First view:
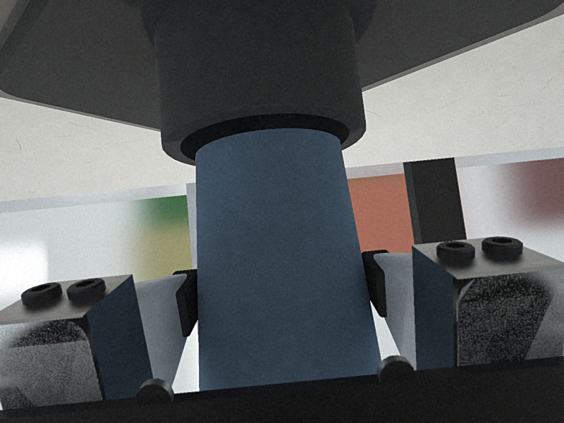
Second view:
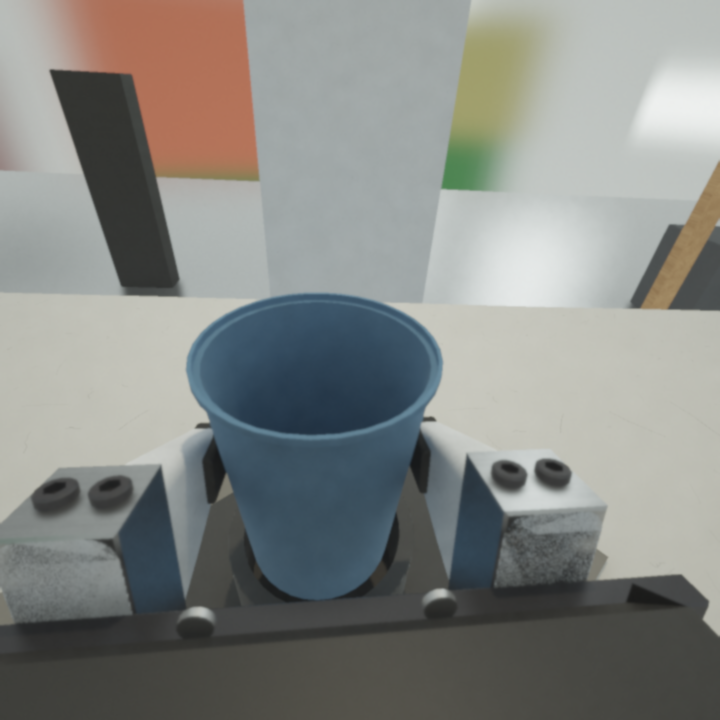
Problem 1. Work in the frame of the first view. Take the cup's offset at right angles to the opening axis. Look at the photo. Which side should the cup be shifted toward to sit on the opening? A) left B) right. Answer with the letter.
A

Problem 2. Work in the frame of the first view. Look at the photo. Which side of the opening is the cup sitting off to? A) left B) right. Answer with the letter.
B

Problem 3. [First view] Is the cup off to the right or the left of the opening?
It's off to the right.

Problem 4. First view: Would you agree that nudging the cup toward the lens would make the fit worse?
Yes
